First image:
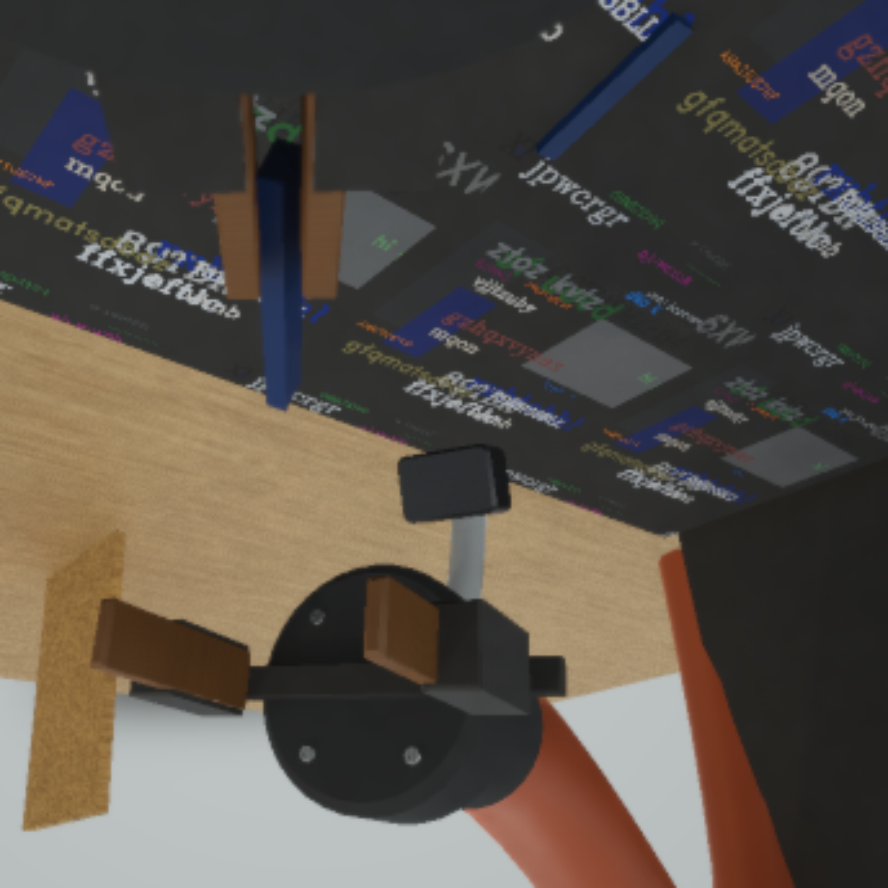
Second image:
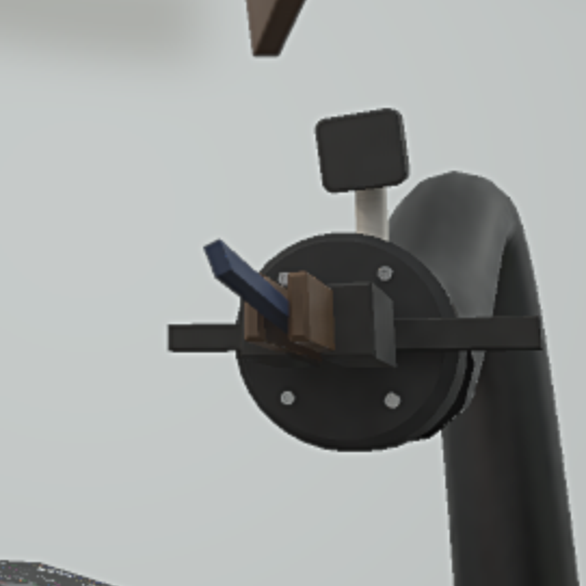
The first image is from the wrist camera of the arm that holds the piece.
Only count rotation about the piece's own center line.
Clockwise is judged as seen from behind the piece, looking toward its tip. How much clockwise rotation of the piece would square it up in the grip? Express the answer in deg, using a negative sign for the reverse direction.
-23
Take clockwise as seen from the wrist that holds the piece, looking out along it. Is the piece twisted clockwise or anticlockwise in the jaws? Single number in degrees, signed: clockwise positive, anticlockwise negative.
23
